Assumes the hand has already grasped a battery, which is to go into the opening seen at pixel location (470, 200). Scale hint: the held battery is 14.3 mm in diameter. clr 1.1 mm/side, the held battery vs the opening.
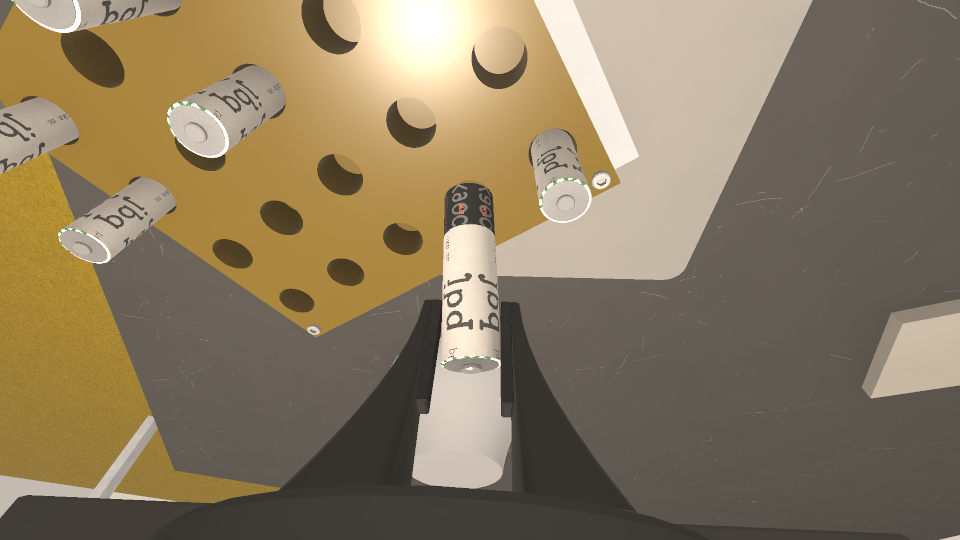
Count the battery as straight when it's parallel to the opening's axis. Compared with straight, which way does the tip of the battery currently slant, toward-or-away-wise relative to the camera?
Toward the camera
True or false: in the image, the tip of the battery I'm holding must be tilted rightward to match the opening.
True
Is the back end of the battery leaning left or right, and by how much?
Right, 5.6°
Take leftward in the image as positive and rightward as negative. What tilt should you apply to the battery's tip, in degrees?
-5.6°
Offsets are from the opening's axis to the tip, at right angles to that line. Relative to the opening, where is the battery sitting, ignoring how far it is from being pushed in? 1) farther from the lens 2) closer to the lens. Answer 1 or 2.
2
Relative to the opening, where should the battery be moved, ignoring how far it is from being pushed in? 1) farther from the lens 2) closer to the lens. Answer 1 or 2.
1
